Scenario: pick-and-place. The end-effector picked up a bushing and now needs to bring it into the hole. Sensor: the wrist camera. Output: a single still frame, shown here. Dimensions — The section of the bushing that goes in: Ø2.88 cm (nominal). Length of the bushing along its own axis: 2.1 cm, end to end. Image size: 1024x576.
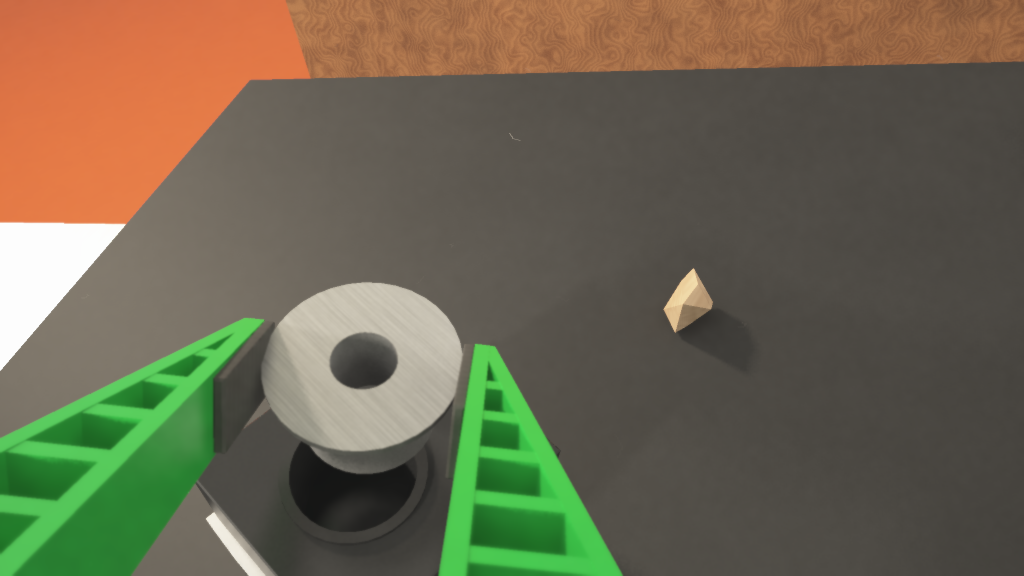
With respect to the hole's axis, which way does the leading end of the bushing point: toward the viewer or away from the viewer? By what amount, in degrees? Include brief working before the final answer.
If it were straight, the bushing would be seen about 27° from end-on
It's seen about 29° from end-on
Its tail end leans 29 - 27 = 2° away from the viewer, so its leading end points toward the viewer
So: 2° toward
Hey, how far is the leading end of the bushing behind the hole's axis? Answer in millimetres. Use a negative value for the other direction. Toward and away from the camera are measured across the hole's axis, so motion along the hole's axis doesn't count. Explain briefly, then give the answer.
Leading end at [369, 411], hole at [353, 469]
Gap along the axis ≈ 15.7 mm
Pushed straight in, it lands at [374, 442]
Its miss has a component of 22.3 px away from the viewer
Scale that way ≈ 4.0 px/mm
Offset = 22.3 / 4.0 = 5.6 mm
So: 5.6
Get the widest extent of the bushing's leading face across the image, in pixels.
134
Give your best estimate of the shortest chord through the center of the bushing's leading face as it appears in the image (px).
116
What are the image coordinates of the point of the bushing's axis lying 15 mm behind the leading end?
[365, 376]
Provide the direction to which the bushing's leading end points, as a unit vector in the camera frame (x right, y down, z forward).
[-0.09, 0.61, 0.79]
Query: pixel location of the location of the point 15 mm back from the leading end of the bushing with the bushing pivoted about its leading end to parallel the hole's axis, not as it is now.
[365, 378]
